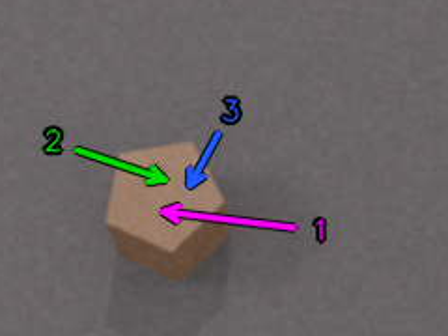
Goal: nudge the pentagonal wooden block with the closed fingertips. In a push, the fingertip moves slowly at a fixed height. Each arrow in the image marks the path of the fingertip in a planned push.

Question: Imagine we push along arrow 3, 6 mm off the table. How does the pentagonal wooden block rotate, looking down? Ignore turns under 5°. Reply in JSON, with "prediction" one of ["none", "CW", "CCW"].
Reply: {"prediction": "none"}
